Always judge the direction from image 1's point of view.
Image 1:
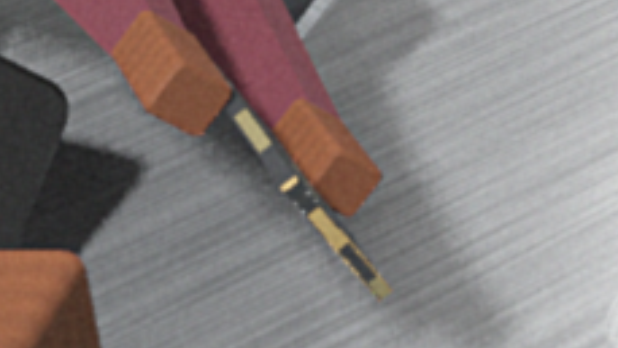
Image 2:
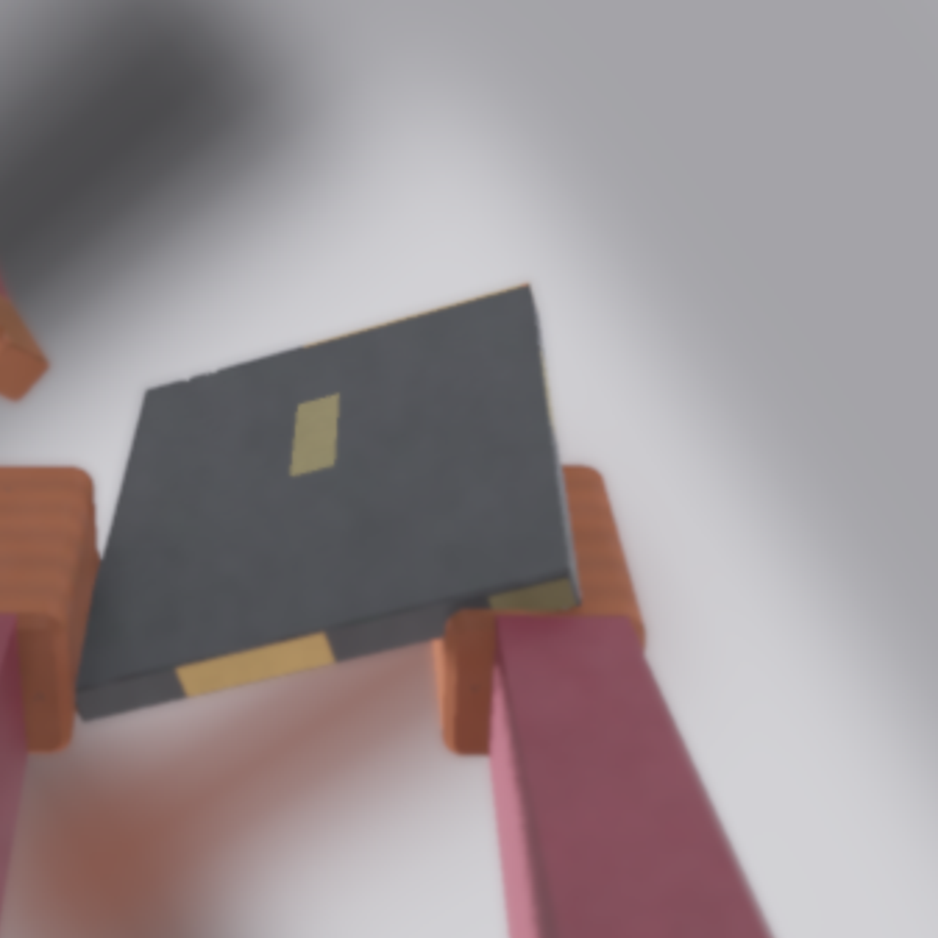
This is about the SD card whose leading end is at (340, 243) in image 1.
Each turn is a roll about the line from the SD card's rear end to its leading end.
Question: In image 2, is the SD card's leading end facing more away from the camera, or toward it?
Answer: away

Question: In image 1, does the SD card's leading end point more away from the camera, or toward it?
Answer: toward

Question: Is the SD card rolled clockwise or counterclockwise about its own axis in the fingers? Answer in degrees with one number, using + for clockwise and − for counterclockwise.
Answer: 18.0
